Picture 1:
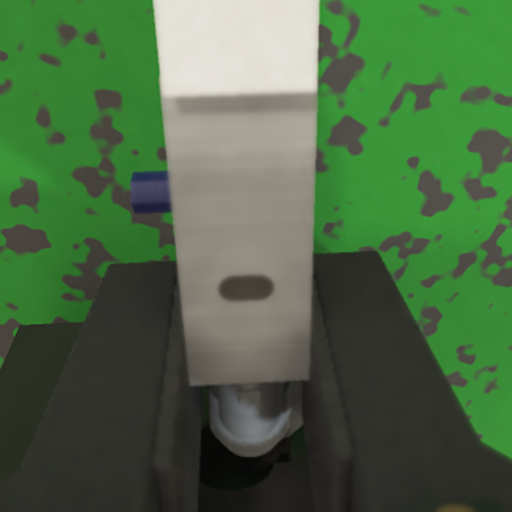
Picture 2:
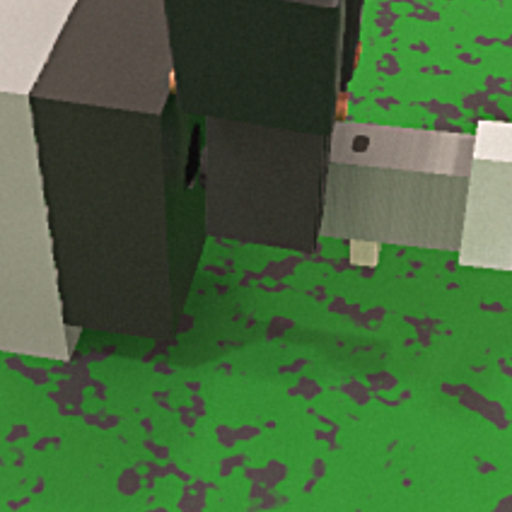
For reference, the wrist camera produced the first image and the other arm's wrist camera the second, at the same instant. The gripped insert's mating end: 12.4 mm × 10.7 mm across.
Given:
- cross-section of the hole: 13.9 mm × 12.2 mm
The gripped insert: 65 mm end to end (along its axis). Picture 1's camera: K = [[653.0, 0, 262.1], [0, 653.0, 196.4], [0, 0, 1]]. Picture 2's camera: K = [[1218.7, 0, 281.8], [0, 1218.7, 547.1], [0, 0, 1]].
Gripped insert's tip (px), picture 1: (250, 433)
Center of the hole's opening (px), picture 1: (232, 449)
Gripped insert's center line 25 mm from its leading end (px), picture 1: (245, 285)
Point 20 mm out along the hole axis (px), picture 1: (225, 332)
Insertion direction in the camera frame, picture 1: [0.02, 0.89, 0.46]
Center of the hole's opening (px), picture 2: (194, 155)
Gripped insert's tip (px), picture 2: (204, 165)
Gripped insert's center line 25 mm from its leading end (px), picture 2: (326, 178)
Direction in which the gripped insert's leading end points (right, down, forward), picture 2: [-0.98, -0.14, 0.12]
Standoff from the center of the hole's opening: 3 mm
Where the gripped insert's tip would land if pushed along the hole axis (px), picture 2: (191, 163)
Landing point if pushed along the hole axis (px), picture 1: (251, 447)

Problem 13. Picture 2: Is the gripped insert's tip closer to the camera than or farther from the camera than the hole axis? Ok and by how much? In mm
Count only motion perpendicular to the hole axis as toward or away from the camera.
2 mm closer

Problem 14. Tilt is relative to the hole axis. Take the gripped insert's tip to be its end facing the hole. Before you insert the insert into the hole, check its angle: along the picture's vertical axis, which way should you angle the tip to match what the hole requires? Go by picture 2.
Up

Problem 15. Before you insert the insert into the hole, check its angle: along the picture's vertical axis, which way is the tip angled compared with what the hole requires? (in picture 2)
Down
